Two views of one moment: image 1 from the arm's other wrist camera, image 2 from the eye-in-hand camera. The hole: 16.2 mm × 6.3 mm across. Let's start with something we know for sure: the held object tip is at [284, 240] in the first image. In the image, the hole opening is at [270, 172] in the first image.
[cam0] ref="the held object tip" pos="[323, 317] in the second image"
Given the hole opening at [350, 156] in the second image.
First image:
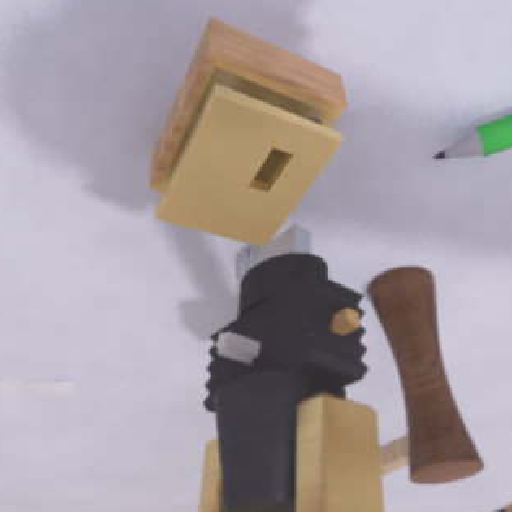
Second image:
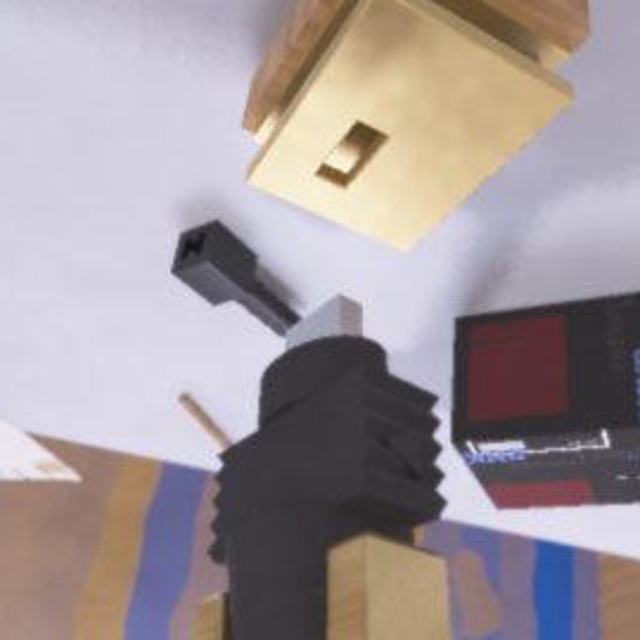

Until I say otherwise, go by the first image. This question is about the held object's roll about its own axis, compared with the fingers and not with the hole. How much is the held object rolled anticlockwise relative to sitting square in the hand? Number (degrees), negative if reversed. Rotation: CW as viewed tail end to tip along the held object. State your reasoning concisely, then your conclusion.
Across its tip, its midline runs from [276, 237] to [291, 244]
Square in the fingers, that would run from [276, 237] to [291, 244]
So it's rolled about 0°
Answer: 0

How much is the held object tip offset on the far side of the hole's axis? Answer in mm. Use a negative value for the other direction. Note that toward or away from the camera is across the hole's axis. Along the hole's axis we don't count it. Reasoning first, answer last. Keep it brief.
The first image: tip at [284, 240], hole at [270, 172]
The second image: tip at [323, 317], hole at [350, 156]
Let g be the gap along the axis, d the offset away from the first image's camera, and s the offset to the right in the first image
s ≈ 1.9 mm
In the first image it looks 16.8 mm out along the axis: 0.68 g + 0.73 d - 0.01 s = 16.8
In the second image it looks 27.0 mm out along the axis: 0.72 g - 0.69 d + 0.07 s = 27.0
Solving: g = 31.4 mm, d = -6.2 mm
Answer: -6.2

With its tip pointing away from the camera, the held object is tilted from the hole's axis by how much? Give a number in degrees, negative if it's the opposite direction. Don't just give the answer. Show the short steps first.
Tip at [284, 240]
50 mm back along its center line: [278, 446]
If it were straight, that would be at [303, 439]
The difference has a component of 5.1 px further from the camera
At about 1.79 px/mm, that's 5.1 / 1.79 = 2.8 mm
Its tail end leans asin(2.8 / 50) = 3° that way, so its tip points nearer to the camera
Answer: -3

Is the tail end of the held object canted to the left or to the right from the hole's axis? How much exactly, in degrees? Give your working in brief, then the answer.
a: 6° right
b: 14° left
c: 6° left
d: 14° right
Tip at [284, 240]
50 mm back along its center line: [278, 446]
If it were straight, that would be at [303, 439]
The difference has a component of 25.6 px to the left
At about 5.16 px/mm, that's 25.6 / 5.16 = 5.0 mm
Its tail end leans asin(5.0 / 50) = 6° that way, so its tip points to the right
Answer: c

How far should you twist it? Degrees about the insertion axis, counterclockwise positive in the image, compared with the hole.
+11

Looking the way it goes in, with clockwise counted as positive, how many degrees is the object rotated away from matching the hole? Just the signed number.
+11
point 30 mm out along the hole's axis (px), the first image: [277, 253]
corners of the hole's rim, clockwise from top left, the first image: [273, 148], [293, 156], [268, 193], [249, 187]
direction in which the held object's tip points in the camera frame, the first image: [-0.01, -0.84, 0.55]
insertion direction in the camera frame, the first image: [-0.11, -0.80, 0.59]
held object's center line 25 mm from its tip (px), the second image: [321, 449]
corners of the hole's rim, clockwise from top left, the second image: [357, 122], [388, 137], [344, 188], [315, 175]
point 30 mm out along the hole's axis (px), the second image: [333, 291]
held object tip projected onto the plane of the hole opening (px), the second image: [341, 179]
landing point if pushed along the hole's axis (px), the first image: [275, 155]
